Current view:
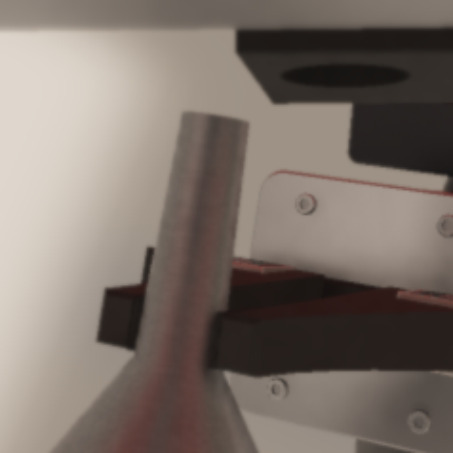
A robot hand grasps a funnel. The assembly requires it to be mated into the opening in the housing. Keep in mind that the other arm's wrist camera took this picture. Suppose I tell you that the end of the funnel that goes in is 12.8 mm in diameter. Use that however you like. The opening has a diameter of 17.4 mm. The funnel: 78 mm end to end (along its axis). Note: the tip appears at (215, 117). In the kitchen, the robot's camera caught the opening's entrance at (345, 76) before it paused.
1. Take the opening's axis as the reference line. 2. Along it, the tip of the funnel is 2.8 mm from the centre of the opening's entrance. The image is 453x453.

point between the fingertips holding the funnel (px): (173, 331)
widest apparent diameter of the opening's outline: 131 px
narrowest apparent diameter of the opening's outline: 24 px
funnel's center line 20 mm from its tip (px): (195, 248)
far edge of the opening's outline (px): (341, 87)
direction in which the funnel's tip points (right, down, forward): [0.15, -0.99, 0.05]
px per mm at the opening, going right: 7.5
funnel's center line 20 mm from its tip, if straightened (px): (214, 250)
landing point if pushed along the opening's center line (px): (216, 98)

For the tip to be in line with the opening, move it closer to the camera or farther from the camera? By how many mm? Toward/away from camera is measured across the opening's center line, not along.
19.5 mm closer

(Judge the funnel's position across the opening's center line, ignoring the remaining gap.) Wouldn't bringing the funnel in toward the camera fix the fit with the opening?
Yes

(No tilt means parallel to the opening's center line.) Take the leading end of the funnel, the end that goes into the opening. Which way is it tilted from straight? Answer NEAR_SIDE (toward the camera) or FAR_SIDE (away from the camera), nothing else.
NEAR_SIDE
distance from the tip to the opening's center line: 26.7 mm
